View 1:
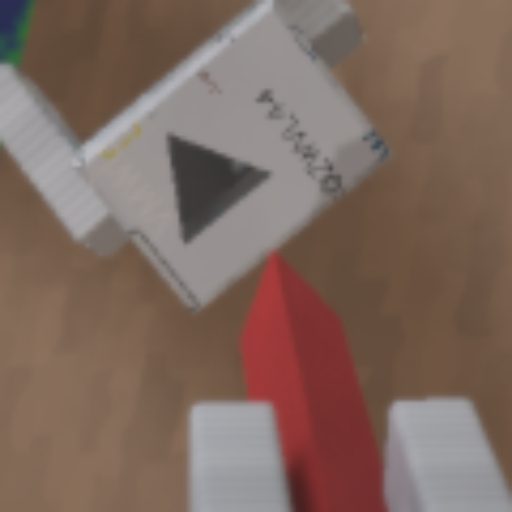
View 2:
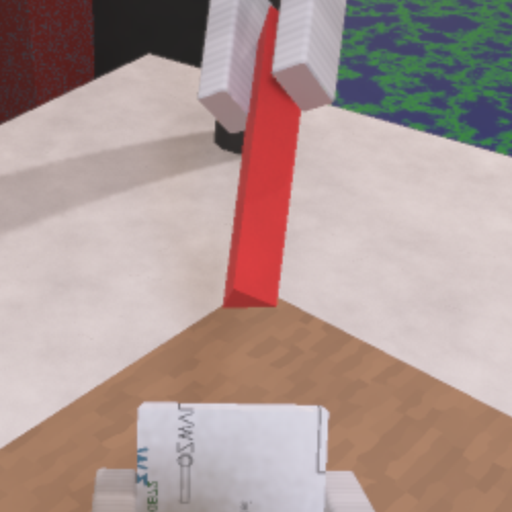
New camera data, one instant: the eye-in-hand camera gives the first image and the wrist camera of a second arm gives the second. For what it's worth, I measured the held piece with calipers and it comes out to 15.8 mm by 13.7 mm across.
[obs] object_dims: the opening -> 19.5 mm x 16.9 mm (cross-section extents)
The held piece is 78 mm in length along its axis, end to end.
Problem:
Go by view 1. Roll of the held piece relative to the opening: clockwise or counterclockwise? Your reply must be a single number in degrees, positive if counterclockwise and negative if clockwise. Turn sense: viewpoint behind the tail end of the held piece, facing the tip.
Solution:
-26

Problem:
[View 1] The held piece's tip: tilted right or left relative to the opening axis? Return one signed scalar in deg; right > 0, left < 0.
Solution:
-1

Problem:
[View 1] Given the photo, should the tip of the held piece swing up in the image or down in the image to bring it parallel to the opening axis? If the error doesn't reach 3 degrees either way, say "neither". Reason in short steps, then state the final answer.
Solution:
Tip at [284, 302]
50 mm back along its center line: [317, 457]
If it were straight, that would be at [314, 381]
The difference has a component of 78.0 px down in the image
At about 7.8 px/mm, that's 78.0 / 7.8 = 10.0 mm
Its tail end leans asin(10.0 / 50) = 12° that way, so its tip points up in the image
Answer: down

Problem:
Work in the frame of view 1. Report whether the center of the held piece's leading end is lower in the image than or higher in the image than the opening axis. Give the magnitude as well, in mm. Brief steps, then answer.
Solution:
Tip at [284, 302], opening at [207, 184]
Gap along the axis ≈ 28.9 mm
Pushed straight in, it lands at [272, 269]
Its miss has a component of 84.4 px down in the image
Scale that way ≈ 5.86 px/mm
Offset = 84.4 / 5.86 = 14.4 mm
Answer: lower, 14.4 mm

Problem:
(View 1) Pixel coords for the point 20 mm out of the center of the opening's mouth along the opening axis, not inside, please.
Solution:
[210, 200]

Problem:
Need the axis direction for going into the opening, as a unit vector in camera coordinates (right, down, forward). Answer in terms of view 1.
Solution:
[0.03, -0.30, 0.95]

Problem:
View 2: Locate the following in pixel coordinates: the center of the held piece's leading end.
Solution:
[244, 301]

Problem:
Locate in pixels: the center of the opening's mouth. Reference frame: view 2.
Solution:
[248, 406]

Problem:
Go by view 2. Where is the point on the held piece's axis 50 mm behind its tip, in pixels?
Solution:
[266, 124]

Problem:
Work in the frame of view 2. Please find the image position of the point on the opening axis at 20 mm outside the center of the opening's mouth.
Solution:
[250, 325]

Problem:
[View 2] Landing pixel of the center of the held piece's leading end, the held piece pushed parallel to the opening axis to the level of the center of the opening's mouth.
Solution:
[240, 408]
